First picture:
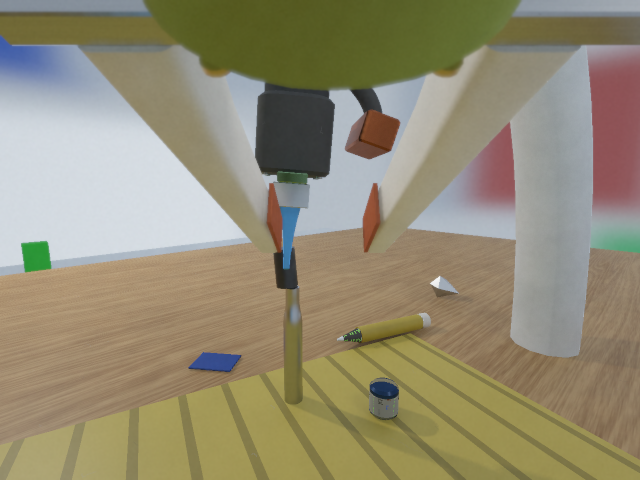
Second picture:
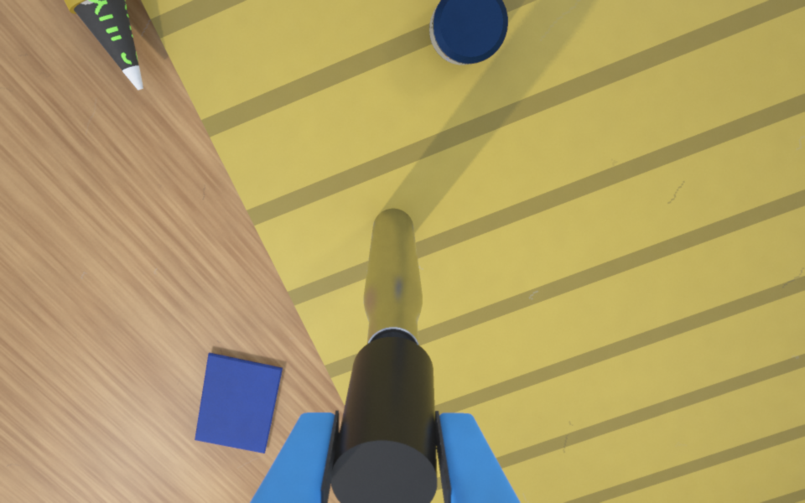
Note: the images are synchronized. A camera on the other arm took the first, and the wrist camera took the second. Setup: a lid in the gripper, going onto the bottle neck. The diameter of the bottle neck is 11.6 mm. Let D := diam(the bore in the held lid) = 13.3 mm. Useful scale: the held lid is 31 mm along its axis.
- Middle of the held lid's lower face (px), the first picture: [287, 285]
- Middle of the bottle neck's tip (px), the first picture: [292, 286]
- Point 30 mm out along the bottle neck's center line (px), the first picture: [291, 250]
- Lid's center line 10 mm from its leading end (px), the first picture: [286, 273]
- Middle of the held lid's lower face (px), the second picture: [393, 370]
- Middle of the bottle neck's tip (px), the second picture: [393, 352]
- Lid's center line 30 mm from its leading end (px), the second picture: [384, 476]
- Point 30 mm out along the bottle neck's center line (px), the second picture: [392, 440]
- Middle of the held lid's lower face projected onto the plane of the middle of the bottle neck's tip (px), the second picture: [393, 368]
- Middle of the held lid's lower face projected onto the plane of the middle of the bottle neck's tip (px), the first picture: [287, 287]
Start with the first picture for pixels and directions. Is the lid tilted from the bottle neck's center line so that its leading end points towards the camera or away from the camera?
Towards
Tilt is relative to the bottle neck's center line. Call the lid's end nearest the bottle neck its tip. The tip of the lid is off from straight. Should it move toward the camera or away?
away
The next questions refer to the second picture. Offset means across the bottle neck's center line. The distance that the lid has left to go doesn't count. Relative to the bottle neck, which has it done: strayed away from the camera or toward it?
away
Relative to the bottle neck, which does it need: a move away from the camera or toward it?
toward
